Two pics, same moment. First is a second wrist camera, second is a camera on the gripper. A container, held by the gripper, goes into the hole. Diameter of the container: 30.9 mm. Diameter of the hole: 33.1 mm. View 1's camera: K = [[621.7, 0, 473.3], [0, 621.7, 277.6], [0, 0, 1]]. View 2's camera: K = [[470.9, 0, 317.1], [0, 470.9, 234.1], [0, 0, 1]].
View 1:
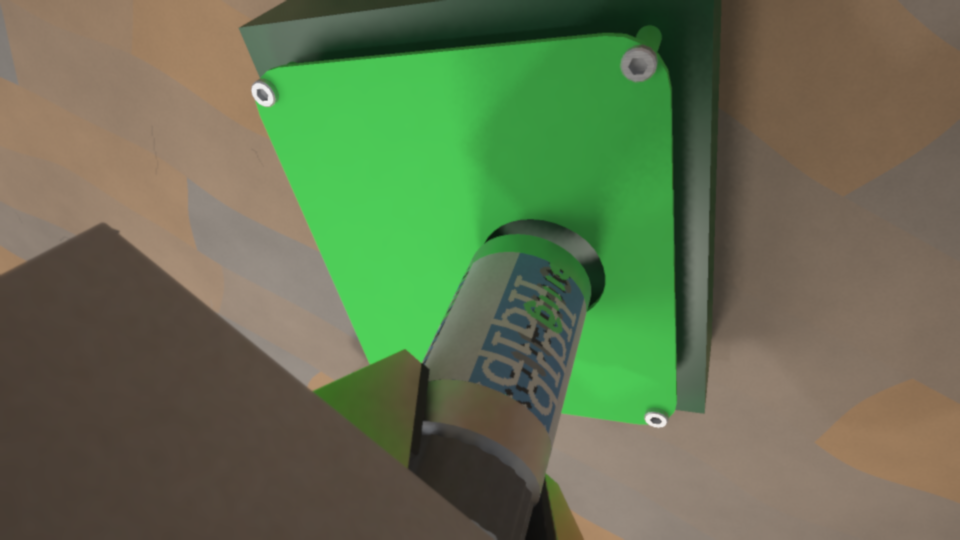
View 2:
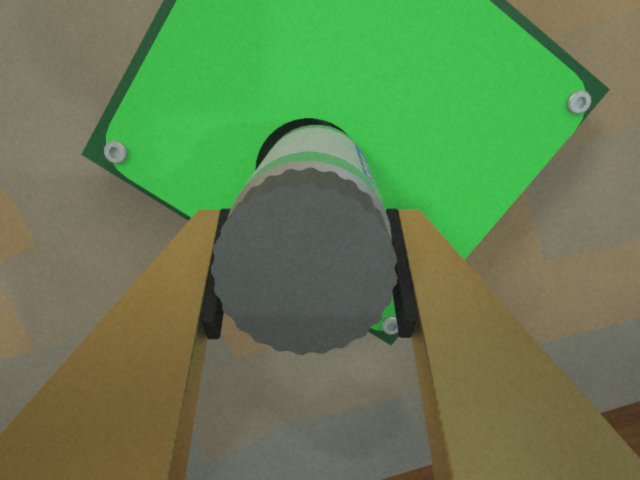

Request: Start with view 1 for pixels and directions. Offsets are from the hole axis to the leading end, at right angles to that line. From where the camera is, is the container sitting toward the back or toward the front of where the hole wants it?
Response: front
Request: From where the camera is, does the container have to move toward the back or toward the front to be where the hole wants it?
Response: back
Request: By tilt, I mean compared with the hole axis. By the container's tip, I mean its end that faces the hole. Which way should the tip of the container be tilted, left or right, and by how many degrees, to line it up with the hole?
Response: Right, 2 degrees
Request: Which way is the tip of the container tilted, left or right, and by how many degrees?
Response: Left, 2 degrees
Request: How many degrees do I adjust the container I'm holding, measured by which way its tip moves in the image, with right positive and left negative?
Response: 2°
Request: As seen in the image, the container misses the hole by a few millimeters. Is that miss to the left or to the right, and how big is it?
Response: To the left, 2 mm
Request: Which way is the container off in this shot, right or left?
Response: It's off to the left.
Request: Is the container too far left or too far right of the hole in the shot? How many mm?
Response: Left, 2 mm
